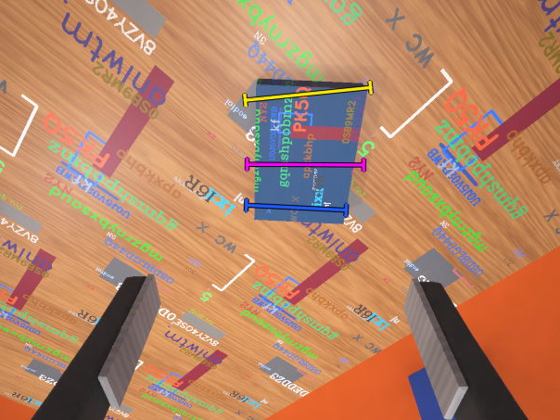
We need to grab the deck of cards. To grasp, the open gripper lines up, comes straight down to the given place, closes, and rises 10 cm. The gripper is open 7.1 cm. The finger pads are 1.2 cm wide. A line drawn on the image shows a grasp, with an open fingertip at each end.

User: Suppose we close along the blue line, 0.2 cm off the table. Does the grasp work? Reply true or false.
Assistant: true
